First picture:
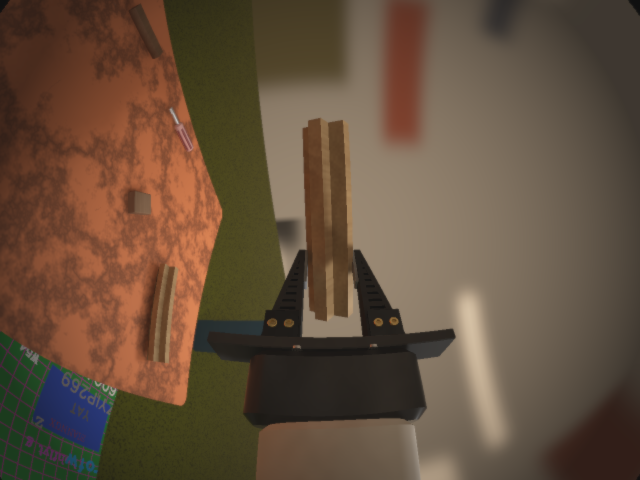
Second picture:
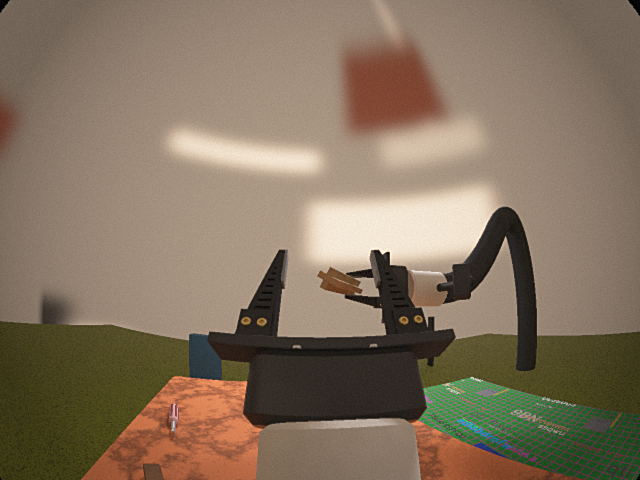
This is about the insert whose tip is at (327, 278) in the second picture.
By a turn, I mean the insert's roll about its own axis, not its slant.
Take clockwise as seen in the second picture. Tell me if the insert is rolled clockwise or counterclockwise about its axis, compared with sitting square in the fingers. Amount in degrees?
29° clockwise
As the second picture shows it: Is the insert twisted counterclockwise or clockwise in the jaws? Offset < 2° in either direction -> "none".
clockwise
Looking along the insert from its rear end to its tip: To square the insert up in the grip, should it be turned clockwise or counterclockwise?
clockwise
